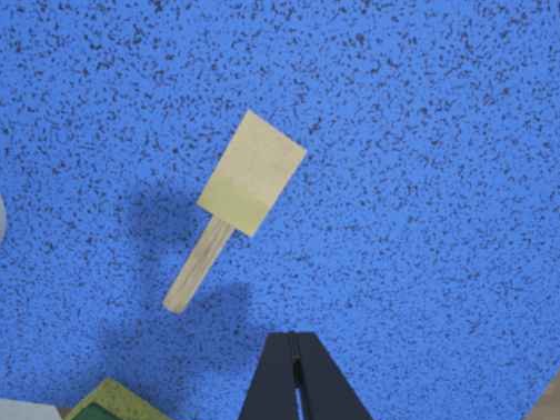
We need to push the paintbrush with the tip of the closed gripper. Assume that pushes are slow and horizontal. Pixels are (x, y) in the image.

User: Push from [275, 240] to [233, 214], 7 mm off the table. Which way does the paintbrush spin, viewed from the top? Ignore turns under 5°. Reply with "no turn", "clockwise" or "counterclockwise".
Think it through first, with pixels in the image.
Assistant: In the image, it goes mostly left.
The center of mass is at [229, 212].
The push's line passes through the center of mass.
Pushing left, through the center of mass, slides it with almost no turn.
Answer: no turn
